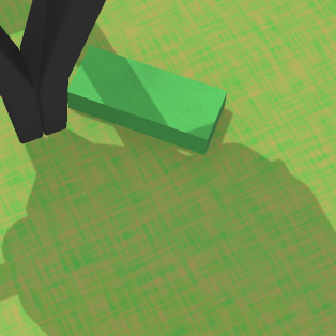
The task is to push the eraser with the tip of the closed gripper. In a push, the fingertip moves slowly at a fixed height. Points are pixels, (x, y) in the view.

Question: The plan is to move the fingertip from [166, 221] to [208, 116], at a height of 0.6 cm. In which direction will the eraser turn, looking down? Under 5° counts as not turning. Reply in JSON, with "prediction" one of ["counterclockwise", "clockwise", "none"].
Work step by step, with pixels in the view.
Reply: In the view, it goes mostly up.
The center of mass is at [146, 99].
The push's line passes right of the center of mass.
Pushing up, right of the center of mass, turns it counterclockwise.
Answer: {"prediction": "counterclockwise"}
